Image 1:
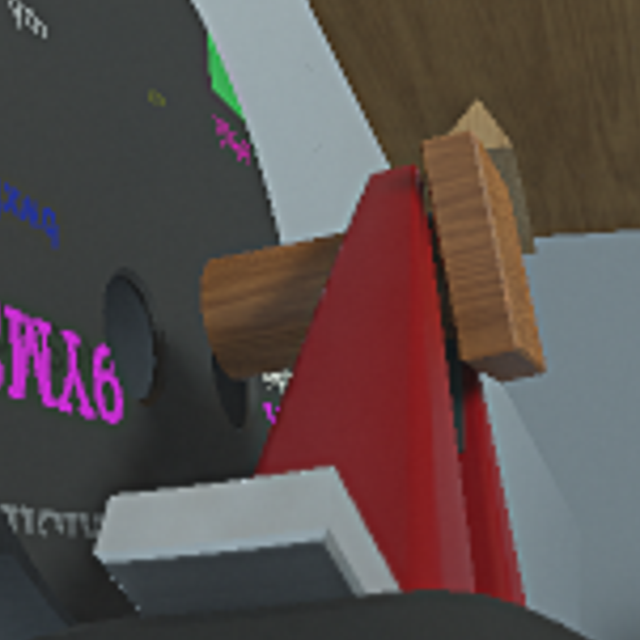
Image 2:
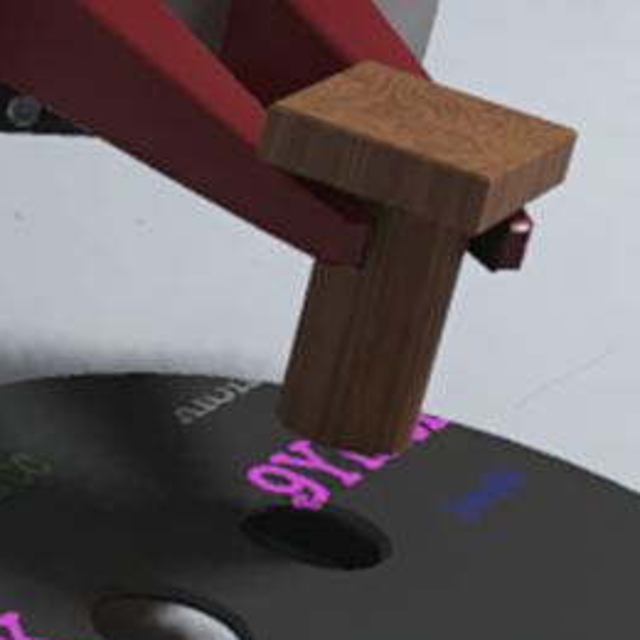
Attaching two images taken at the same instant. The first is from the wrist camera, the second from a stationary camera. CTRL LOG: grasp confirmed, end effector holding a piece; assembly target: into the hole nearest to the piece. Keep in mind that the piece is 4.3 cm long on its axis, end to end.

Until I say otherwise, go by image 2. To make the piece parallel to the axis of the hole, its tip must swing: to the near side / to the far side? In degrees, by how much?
0°
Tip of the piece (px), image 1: [226, 319]
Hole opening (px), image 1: [136, 336]
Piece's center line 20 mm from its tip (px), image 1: [357, 293]
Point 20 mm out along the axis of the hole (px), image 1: [259, 314]
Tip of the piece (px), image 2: [343, 424]
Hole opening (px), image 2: [312, 531]
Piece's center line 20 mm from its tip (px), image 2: [381, 283]
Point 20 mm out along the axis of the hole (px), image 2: [349, 394]
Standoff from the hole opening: 15 mm
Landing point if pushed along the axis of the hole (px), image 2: [316, 528]
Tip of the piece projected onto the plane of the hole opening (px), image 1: [133, 335]
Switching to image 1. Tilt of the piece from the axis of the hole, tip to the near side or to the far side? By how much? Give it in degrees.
0°
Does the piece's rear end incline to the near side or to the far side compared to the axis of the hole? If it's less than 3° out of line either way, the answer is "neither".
neither
